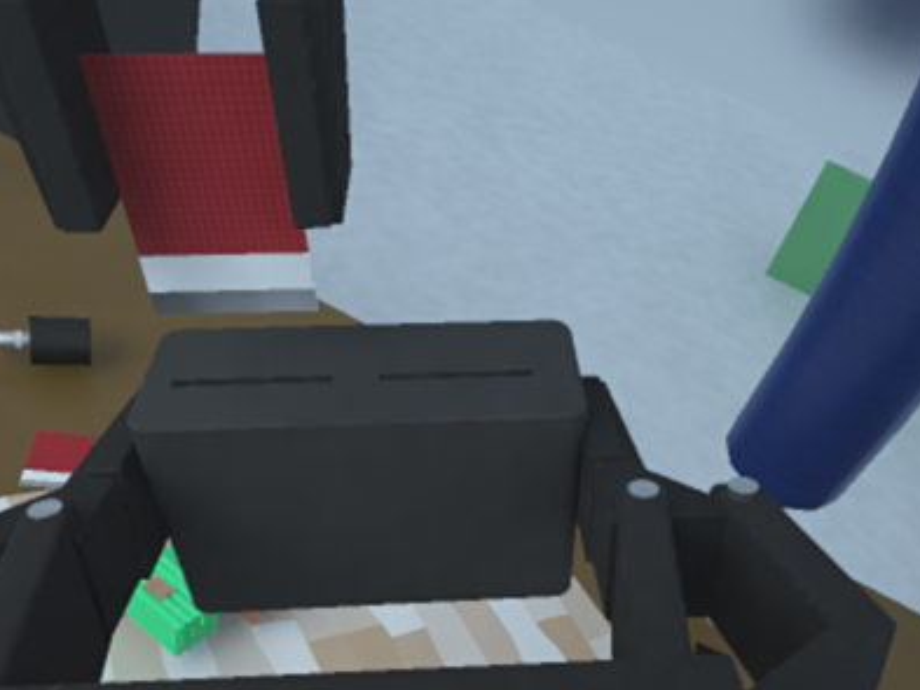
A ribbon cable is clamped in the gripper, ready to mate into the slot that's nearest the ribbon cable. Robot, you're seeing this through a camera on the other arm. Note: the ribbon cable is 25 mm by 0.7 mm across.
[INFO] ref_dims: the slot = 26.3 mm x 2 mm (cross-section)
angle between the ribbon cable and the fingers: 0°
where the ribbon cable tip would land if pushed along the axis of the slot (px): (253, 379)
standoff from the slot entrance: 13.4 mm
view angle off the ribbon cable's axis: 59°
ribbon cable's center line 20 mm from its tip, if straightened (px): (210, 190)
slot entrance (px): (253, 379)
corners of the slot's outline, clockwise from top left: (174, 378), (333, 373), (332, 380), (172, 385)
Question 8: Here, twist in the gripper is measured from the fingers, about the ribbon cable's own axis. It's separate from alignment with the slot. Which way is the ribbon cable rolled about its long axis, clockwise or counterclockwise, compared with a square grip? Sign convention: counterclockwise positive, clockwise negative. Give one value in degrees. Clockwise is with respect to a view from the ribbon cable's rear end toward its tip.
0
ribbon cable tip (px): (237, 311)
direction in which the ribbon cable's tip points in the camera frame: [-0.02, 0.74, 0.67]
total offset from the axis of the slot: 0.0 mm
